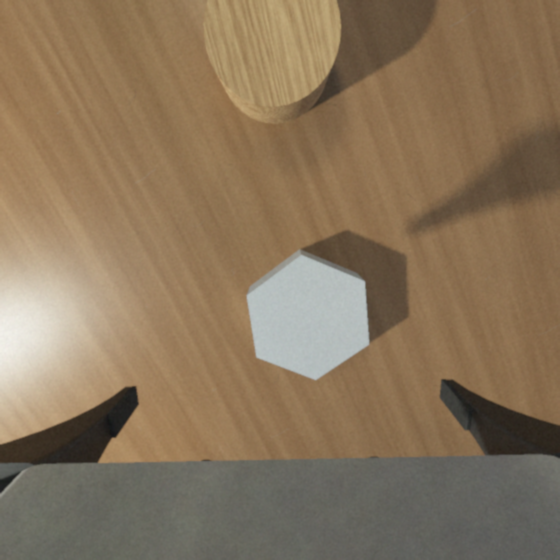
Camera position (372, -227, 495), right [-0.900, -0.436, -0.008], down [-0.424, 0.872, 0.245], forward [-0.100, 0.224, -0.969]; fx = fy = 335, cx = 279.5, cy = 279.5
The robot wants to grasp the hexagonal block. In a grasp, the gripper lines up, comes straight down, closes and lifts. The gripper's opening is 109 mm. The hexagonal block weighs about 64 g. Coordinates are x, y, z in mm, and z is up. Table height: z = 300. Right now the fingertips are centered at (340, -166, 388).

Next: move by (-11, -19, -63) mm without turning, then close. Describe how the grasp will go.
The fingers miss it, and close on air.

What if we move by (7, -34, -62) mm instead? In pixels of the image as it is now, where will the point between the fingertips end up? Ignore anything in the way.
(304, 264)

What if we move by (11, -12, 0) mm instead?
(274, 352)

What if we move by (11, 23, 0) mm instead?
(235, 430)

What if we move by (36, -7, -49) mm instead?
(226, 293)
